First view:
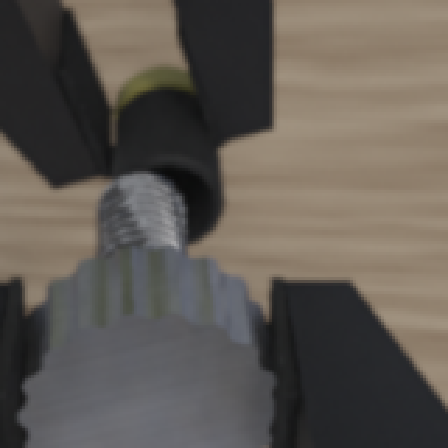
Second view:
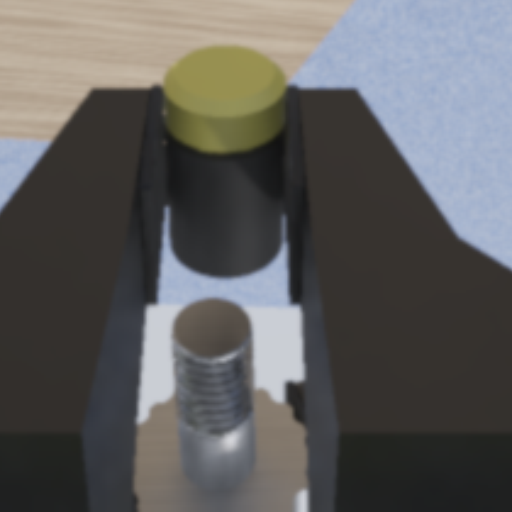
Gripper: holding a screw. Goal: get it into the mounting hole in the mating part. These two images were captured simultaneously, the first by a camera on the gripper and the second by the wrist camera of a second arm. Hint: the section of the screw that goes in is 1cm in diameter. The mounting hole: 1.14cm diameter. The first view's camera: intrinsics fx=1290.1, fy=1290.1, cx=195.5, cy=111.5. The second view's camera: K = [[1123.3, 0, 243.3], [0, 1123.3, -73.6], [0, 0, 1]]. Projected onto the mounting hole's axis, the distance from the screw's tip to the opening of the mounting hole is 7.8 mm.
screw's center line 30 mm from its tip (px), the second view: (220, 493)
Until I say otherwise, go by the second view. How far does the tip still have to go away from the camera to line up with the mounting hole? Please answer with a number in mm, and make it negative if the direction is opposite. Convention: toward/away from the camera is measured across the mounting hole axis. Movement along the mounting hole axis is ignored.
5.8
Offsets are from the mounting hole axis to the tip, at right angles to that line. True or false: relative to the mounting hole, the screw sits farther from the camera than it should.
False
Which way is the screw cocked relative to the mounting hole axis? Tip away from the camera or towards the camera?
towards
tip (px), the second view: (211, 326)
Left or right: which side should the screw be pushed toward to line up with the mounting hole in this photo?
right
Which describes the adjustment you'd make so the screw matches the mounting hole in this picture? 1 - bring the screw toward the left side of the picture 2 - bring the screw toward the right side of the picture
2
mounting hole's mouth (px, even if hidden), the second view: (226, 240)
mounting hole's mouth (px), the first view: (168, 205)
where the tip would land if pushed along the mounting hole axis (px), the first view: (139, 170)
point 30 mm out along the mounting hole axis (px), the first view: (173, 374)
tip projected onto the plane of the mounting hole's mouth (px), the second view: (210, 275)
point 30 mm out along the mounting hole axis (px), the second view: (228, 419)
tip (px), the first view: (139, 207)
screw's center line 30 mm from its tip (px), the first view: (149, 395)
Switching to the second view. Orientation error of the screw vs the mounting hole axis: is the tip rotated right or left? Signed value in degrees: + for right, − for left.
-1
